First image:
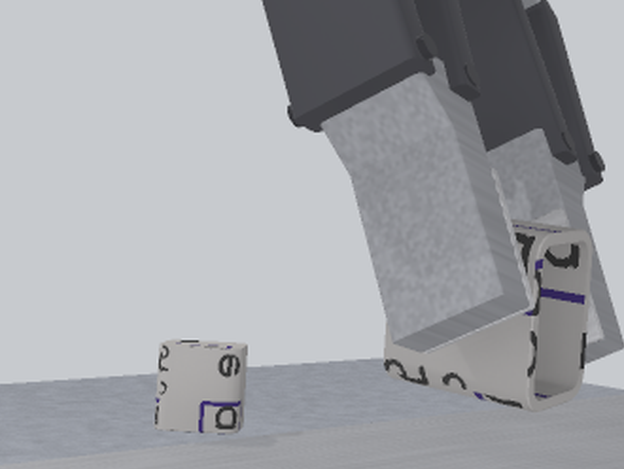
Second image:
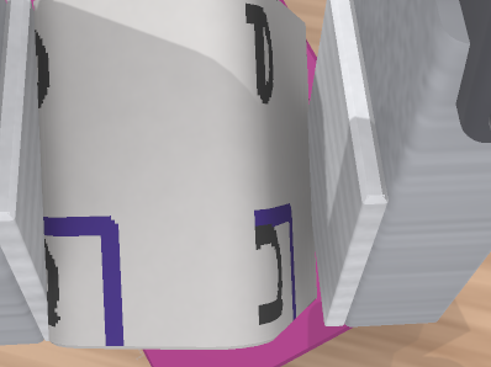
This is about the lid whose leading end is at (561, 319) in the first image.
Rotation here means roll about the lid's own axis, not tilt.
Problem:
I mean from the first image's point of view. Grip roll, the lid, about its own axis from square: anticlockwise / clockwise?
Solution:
anticlockwise
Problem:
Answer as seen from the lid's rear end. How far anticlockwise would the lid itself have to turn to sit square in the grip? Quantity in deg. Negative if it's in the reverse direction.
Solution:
+17
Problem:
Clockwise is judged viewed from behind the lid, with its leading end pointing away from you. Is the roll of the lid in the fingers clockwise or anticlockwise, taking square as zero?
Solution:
clockwise
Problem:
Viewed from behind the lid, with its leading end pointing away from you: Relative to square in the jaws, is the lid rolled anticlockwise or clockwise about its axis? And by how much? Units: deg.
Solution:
17 degrees clockwise
